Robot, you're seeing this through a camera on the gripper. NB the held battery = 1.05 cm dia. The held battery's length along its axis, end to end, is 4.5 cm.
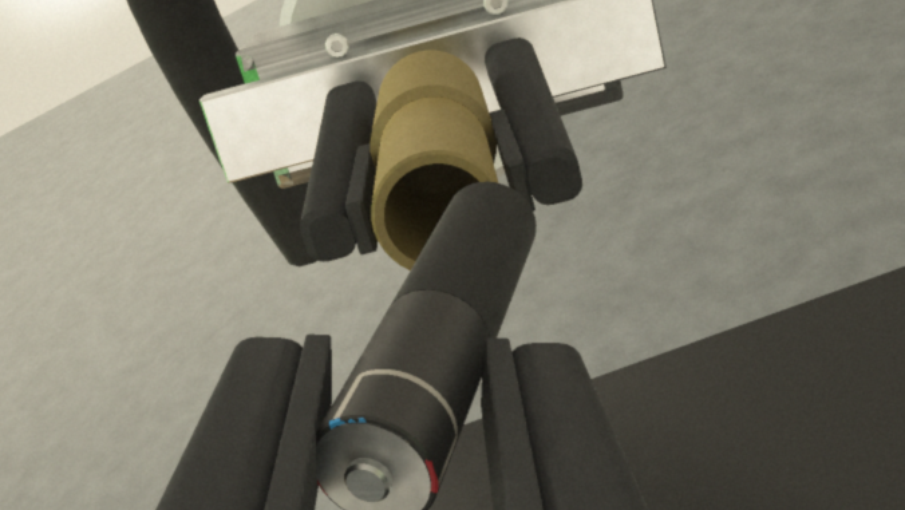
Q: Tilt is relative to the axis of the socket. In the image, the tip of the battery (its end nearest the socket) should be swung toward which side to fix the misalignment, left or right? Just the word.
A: left
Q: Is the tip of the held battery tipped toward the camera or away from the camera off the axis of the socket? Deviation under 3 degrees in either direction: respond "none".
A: Toward
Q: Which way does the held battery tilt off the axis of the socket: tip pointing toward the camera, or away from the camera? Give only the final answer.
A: Toward
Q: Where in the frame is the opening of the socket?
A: [437, 215]
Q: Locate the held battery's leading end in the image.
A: [491, 221]
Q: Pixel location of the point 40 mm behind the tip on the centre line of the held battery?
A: [386, 441]
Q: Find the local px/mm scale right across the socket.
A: 8.4
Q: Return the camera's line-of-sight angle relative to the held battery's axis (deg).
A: 29.2 degrees
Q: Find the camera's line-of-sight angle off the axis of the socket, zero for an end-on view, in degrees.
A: 18.8 degrees
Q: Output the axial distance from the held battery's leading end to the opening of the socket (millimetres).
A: 4 mm
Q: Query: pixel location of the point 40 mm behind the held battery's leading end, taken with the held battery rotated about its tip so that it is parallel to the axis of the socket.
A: [529, 393]
